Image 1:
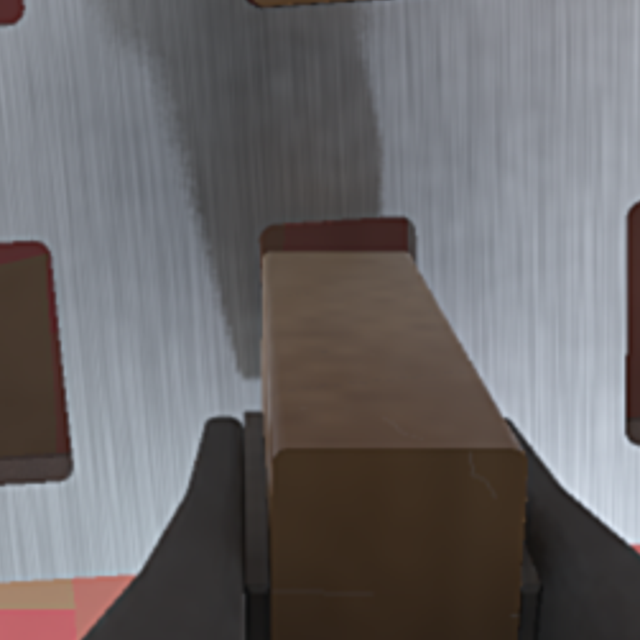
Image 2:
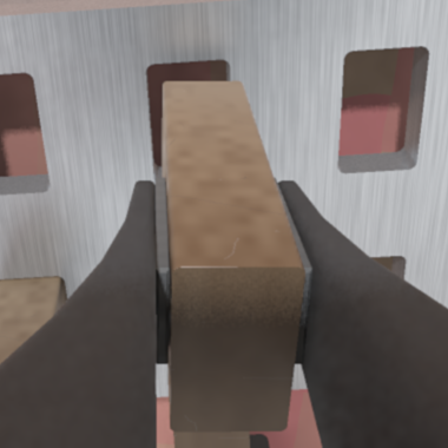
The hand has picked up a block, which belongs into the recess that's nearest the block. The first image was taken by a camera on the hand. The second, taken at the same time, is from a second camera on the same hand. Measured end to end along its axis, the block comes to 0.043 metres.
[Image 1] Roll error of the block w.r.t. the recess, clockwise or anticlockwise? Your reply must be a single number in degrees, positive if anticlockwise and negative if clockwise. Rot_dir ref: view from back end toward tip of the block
-4
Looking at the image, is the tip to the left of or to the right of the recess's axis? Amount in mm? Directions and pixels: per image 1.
1 mm left
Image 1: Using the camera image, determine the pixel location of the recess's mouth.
(342, 345)
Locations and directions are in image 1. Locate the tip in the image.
(335, 376)
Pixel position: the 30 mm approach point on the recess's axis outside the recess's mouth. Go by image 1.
(376, 478)
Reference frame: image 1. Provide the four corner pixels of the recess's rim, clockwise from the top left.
(257, 225), (415, 214), (423, 459), (273, 469)
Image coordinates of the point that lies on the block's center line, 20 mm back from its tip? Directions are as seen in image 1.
(355, 469)
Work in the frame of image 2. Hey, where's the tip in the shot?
(201, 143)
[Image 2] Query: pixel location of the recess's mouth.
(190, 125)
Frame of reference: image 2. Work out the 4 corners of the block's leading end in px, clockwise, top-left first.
(162, 81), (243, 80), (236, 200), (161, 200)
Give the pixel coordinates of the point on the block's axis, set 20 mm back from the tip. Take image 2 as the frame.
(212, 217)
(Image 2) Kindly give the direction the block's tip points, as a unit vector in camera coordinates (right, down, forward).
[-0.01, -0.43, 0.90]
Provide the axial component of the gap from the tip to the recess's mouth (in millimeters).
7
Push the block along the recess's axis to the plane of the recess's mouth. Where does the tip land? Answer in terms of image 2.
(197, 122)
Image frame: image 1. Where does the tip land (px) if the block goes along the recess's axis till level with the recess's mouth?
(329, 350)
